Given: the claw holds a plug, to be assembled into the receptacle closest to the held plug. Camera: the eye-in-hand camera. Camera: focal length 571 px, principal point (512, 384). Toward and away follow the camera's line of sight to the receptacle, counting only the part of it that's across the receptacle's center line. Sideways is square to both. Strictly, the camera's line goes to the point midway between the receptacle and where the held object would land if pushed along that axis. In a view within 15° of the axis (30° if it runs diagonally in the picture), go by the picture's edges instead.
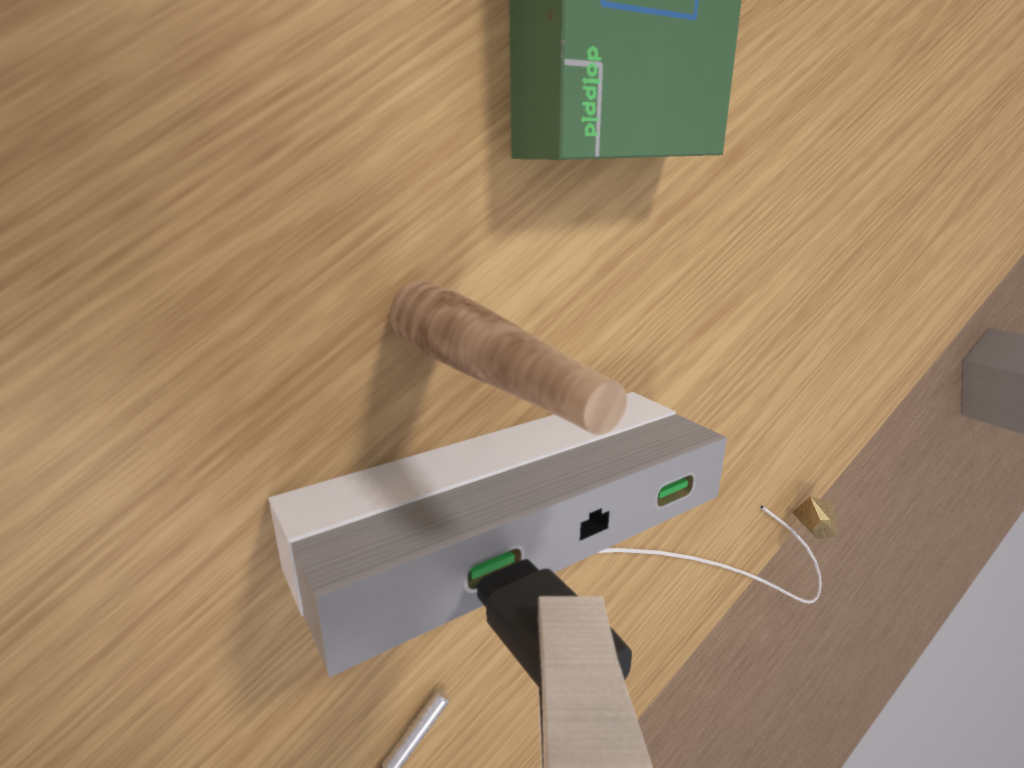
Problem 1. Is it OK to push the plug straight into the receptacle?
Yes. It's lined up and straight, so guide it straight in.
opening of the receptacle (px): (495, 568)
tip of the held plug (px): (504, 578)
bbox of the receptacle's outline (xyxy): [467, 548, 521, 589]
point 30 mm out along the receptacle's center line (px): (560, 639)
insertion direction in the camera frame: [-0.55, -0.32, 0.78]
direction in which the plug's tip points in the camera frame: [-0.54, -0.32, 0.78]
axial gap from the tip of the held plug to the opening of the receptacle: 5 mm
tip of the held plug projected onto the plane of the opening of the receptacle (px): (494, 568)
